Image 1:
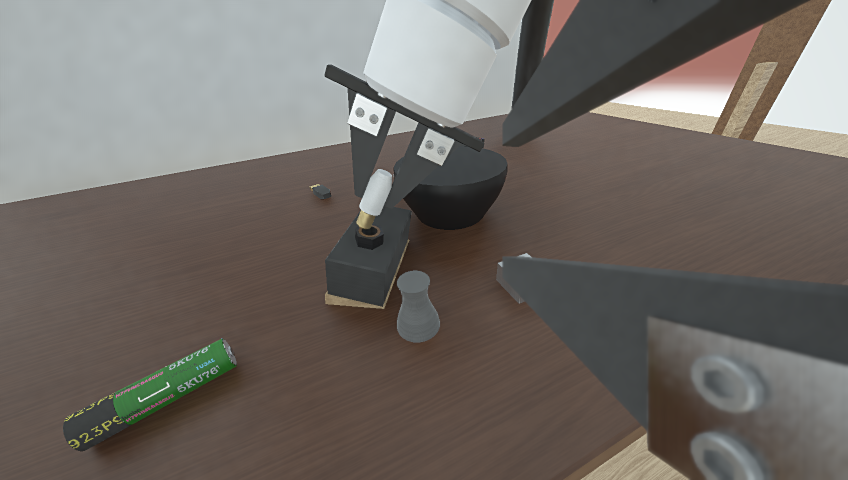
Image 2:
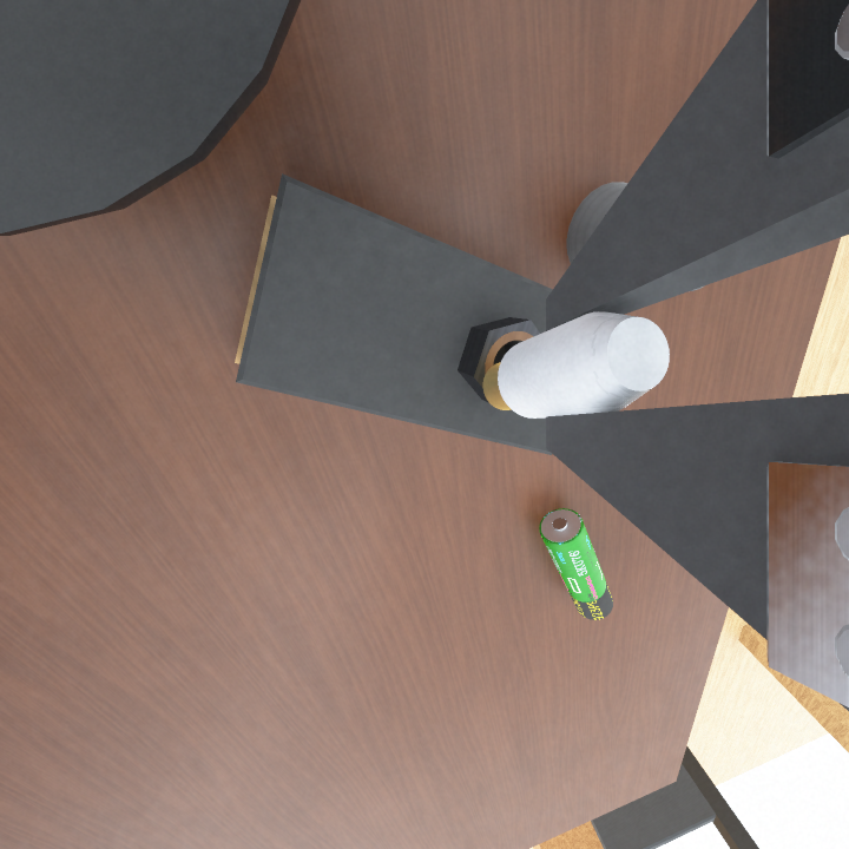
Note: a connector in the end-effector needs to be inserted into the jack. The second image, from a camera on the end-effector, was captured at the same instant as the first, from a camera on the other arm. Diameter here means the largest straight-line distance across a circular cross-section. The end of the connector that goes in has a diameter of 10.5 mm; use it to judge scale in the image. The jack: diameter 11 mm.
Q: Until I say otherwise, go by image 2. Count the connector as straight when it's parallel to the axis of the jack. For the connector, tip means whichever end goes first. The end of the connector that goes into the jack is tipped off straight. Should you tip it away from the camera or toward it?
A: toward
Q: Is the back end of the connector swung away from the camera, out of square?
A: No
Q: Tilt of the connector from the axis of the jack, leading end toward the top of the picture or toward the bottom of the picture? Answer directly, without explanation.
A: down
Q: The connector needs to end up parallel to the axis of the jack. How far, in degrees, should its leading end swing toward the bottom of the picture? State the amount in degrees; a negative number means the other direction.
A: -15
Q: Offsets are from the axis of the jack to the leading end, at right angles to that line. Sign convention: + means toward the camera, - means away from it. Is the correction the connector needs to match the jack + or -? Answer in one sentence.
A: The correction is -.
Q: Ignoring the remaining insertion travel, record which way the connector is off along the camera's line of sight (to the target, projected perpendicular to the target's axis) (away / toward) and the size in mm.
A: Toward, 1.8 mm
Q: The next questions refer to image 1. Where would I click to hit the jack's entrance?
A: x=369, y=230
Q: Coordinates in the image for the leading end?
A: x=363, y=226
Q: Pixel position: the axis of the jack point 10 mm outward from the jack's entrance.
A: x=370, y=218
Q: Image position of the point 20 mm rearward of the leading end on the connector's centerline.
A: x=373, y=201
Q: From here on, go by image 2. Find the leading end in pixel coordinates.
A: x=502, y=386
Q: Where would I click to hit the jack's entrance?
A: x=514, y=365
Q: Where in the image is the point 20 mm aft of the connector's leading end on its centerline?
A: x=550, y=375
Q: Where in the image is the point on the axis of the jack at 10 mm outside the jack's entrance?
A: x=540, y=372
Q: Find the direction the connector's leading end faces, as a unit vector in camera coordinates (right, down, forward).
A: [-0.26, 0.00, 0.97]
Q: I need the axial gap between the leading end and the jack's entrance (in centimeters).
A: 0.13
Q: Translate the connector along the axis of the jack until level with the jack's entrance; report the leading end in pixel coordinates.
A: x=499, y=385
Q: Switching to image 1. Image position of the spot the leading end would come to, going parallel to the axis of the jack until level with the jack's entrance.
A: x=363, y=227
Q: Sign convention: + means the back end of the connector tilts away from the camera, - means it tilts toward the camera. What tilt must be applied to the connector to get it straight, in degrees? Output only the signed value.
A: -4
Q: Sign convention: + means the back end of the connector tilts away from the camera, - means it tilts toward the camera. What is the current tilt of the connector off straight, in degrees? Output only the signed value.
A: +4
